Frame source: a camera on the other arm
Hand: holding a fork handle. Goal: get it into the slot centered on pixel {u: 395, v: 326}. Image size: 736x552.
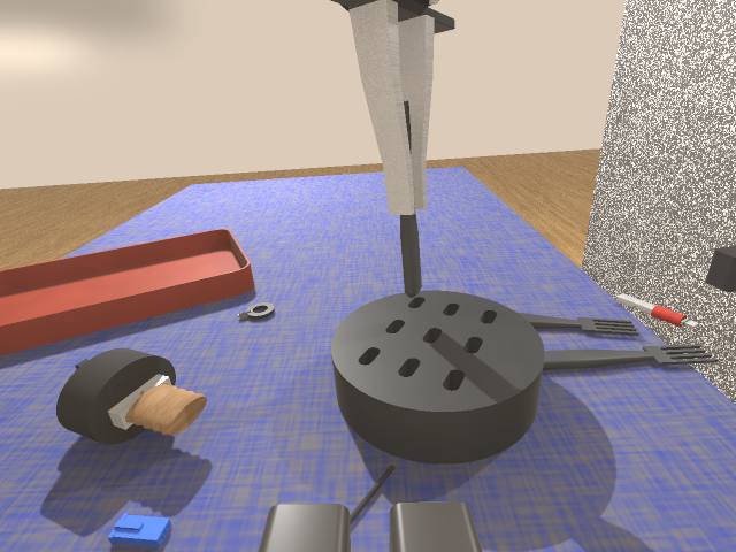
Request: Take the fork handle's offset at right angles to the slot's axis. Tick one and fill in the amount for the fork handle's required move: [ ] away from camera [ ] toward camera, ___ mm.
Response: Toward camera, 8 mm
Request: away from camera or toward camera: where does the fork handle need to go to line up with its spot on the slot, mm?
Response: toward camera, 8 mm
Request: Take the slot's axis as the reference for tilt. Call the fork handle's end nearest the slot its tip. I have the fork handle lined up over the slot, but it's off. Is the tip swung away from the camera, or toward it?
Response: Toward the camera.
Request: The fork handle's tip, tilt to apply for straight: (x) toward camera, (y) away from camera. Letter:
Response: y
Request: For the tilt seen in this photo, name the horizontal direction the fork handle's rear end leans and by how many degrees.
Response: Left, 2°
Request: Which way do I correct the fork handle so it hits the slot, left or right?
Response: left
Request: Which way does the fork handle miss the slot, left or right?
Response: right
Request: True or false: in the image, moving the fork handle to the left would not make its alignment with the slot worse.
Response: True
